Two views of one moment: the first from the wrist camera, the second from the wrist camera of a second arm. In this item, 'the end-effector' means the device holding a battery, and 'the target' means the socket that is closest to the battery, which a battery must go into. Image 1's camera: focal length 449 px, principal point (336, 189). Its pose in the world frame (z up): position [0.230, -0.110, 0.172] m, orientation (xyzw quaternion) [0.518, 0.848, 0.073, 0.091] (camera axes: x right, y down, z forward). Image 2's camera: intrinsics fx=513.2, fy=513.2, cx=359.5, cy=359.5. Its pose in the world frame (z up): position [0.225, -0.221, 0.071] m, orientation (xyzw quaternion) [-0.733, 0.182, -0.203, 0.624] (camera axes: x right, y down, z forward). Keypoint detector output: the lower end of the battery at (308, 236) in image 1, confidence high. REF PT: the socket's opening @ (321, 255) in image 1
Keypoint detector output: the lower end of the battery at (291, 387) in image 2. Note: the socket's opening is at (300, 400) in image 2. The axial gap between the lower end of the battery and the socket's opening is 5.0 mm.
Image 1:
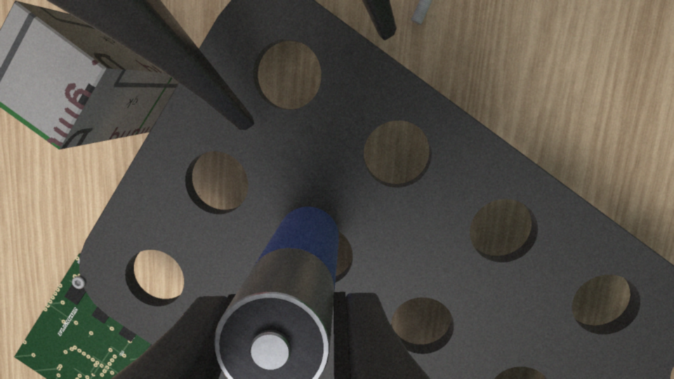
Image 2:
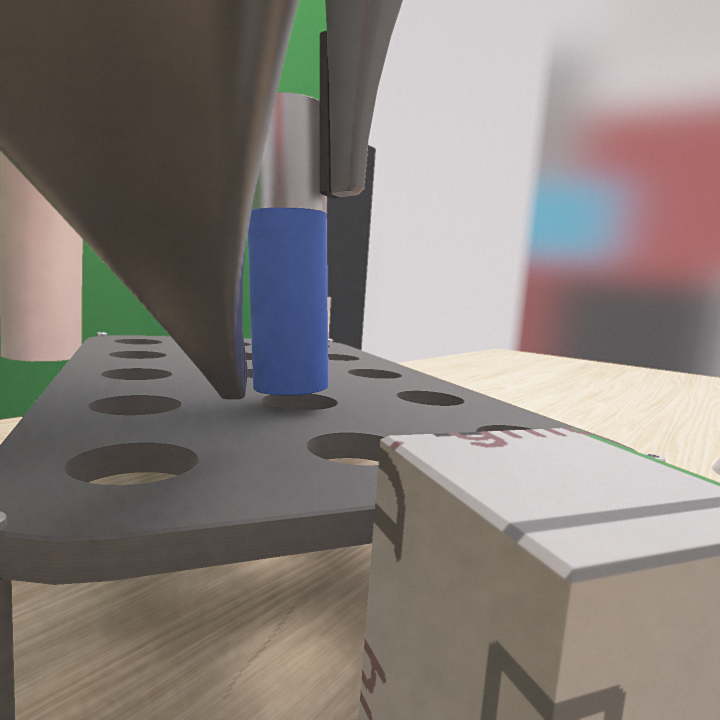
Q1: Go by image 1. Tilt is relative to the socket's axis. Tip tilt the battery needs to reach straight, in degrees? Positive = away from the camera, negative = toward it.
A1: -4°
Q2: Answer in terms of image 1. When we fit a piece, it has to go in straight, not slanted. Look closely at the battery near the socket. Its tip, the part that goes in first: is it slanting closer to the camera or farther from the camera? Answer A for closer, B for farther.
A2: B
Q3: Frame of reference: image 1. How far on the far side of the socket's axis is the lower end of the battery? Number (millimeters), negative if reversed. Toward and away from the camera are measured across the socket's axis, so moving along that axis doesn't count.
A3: -6
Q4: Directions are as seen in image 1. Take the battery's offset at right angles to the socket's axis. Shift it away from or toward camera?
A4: Away
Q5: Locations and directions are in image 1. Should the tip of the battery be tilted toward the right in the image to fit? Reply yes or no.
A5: yes
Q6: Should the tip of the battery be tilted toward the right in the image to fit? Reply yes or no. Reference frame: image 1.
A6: yes
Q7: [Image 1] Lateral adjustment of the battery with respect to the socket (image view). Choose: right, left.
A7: Right
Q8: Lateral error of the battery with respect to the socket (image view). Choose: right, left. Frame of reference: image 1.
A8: Left
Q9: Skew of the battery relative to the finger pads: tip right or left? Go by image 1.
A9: right
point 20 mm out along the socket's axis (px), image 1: (312, 282)
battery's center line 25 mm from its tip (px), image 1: (299, 263)
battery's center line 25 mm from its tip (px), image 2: (288, 284)
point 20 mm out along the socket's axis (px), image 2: (304, 324)
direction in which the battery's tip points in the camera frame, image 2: [0.00, 0.99, 0.16]
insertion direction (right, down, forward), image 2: [-0.07, 0.99, 0.14]
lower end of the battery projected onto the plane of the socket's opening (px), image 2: (290, 407)
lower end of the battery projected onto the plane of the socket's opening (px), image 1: (310, 231)
